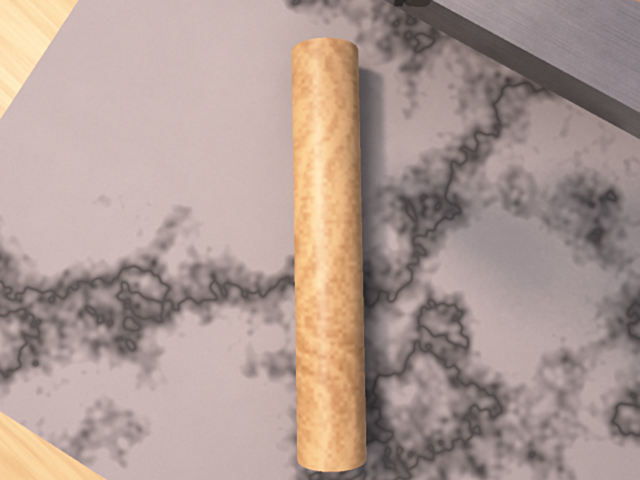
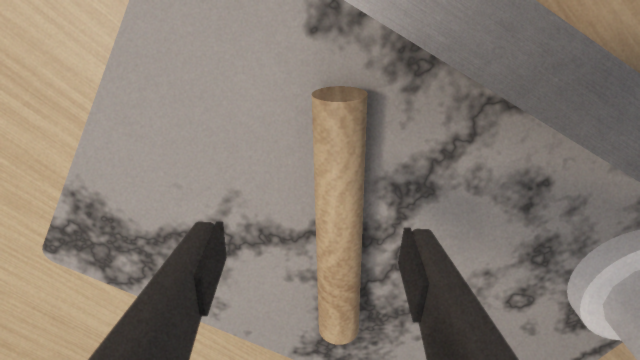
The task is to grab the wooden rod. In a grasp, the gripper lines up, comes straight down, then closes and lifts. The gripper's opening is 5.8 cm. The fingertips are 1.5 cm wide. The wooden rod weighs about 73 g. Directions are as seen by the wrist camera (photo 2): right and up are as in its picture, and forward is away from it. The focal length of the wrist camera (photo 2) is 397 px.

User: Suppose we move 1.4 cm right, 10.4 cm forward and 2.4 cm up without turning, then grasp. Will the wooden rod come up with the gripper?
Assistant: Yes

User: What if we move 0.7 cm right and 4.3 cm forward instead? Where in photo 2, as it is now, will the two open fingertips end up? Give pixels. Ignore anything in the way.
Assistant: (264, 224) and (395, 228)

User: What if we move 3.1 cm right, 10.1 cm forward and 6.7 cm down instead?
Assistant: (319, 328) and (417, 331)

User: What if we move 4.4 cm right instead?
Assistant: (357, 239) and (532, 245)

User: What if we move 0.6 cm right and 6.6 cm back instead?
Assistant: (168, 300) and (520, 311)

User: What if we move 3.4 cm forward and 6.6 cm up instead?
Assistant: (245, 69) and (383, 74)

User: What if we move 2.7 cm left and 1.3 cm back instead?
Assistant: (124, 245) and (318, 251)

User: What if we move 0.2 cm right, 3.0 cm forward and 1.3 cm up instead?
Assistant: (248, 197) and (390, 202)
